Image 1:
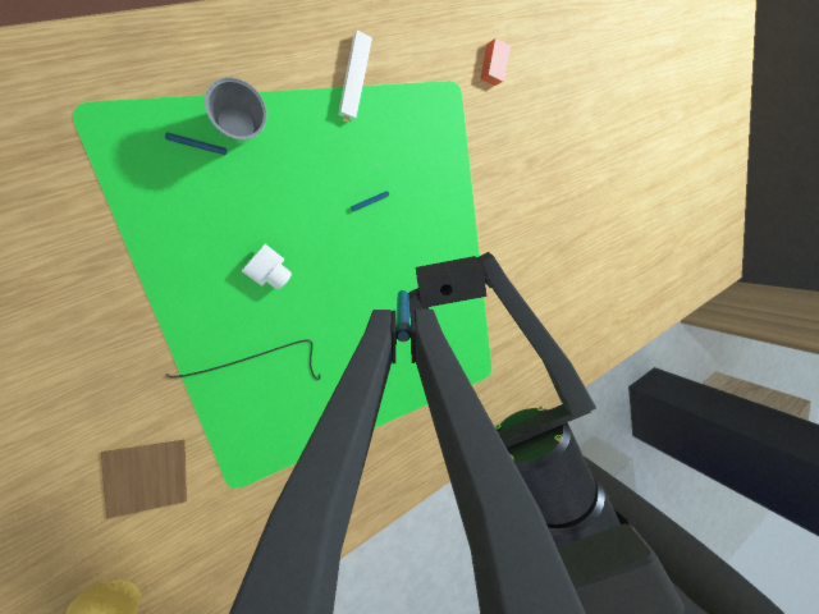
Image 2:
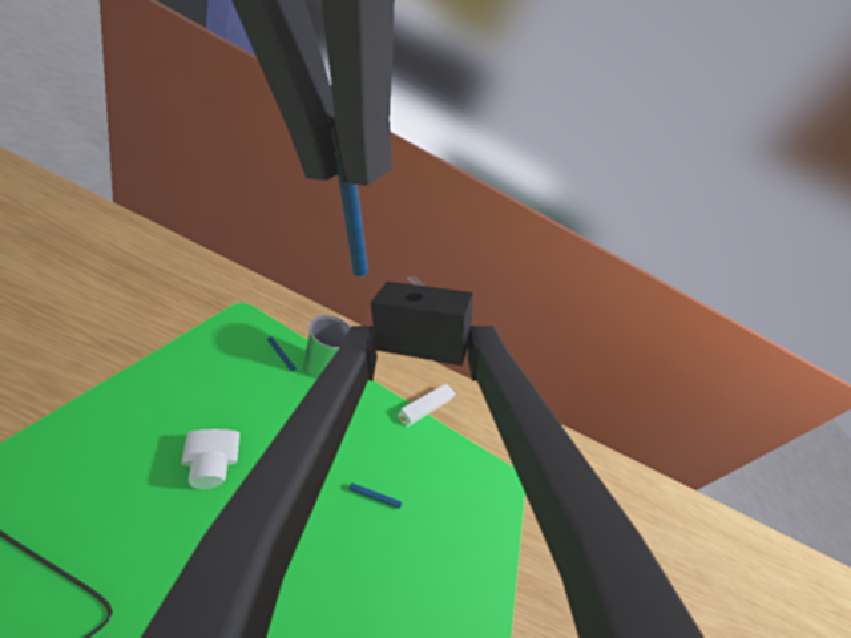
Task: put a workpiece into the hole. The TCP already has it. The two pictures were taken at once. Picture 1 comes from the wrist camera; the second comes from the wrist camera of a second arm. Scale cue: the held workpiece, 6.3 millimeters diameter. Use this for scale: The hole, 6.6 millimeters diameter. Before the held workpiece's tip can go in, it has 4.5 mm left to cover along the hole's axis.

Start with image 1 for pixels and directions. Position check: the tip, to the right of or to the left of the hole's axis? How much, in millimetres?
Left, 23.4 mm

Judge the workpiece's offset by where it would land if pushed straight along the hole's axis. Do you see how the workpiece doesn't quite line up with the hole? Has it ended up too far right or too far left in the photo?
It's ended up too far left.

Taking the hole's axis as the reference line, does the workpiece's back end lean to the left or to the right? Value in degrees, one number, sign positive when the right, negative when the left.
0.0
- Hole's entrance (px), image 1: (446, 290)
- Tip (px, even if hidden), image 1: (402, 295)
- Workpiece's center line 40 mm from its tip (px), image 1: (403, 329)
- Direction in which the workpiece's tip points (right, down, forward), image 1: [-0.01, -0.40, 0.92]
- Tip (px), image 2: (360, 274)
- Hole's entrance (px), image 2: (413, 296)
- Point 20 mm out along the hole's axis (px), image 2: (411, 247)
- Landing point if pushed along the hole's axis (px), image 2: (362, 284)
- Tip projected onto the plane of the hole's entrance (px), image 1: (402, 292)
